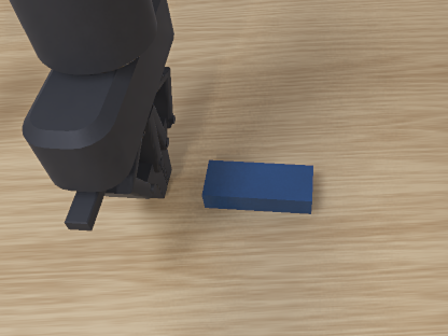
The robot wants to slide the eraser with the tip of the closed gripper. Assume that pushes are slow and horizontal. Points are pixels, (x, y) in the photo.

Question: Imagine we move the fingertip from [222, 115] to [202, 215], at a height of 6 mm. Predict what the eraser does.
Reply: It slides, and turns counterclockwise by about 55° (seen from above).
